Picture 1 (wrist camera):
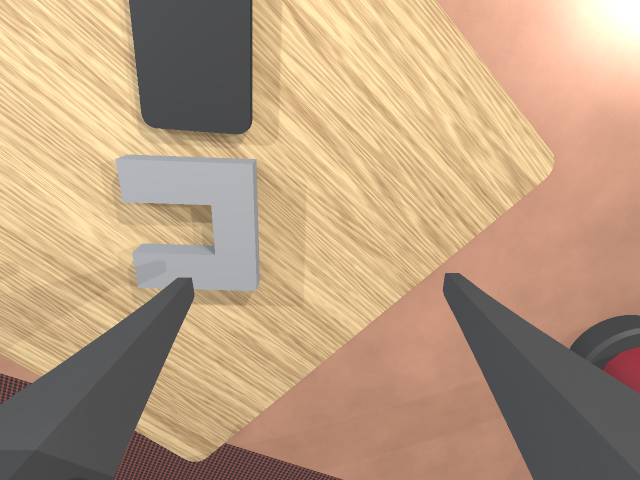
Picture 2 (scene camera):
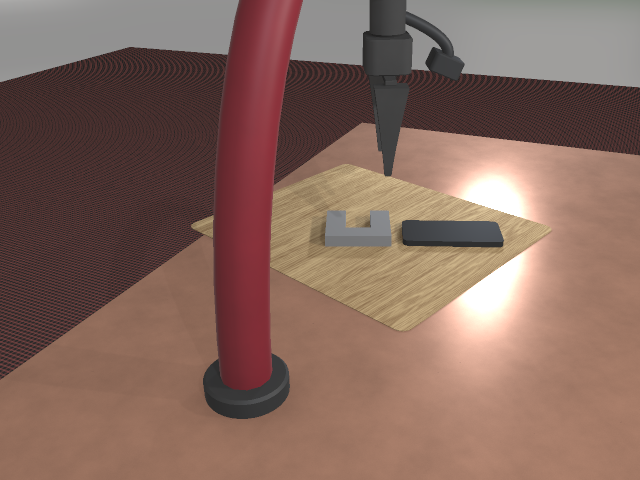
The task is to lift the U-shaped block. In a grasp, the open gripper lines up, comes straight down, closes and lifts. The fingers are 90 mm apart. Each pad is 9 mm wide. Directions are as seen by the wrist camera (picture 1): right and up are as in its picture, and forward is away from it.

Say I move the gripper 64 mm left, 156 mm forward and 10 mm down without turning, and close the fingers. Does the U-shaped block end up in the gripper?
No

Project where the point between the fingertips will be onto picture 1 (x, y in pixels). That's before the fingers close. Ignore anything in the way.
(237, 273)

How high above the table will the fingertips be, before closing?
8 mm

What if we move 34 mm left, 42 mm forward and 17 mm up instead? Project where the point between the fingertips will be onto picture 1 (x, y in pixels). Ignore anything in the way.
(247, 237)

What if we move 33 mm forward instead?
(319, 275)

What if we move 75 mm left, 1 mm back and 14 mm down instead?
(108, 323)

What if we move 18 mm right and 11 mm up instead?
(370, 252)
